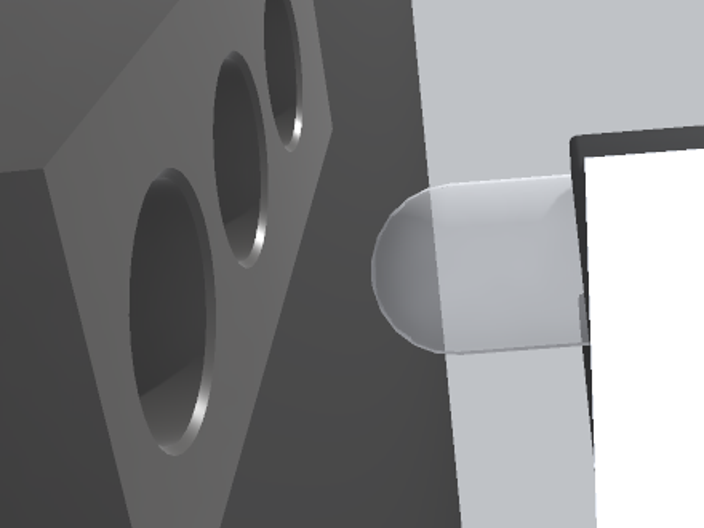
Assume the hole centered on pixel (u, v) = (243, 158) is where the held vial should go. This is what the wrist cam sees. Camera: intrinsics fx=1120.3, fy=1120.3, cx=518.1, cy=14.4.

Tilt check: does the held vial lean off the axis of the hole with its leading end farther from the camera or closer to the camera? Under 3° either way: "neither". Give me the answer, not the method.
neither
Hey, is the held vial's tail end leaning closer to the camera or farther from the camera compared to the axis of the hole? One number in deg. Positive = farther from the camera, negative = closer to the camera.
-1
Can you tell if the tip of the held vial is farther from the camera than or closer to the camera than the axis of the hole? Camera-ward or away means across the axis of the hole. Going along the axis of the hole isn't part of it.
farther
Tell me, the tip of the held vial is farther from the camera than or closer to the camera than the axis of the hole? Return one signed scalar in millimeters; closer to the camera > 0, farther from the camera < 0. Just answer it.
-10.1
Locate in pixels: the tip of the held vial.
(373, 274)
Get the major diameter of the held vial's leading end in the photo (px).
34 px
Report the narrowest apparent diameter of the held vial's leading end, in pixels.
5 px
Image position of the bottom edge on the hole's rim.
(248, 261)
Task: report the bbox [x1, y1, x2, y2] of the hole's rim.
[215, 57, 266, 260]
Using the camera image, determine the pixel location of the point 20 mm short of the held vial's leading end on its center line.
(558, 259)
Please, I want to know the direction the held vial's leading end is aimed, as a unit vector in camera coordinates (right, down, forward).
[-1.00, 0.08, 0.01]
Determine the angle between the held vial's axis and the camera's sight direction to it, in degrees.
81°
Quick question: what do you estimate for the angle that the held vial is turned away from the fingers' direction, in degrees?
90°
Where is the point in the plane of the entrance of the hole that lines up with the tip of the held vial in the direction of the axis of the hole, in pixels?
(273, 283)
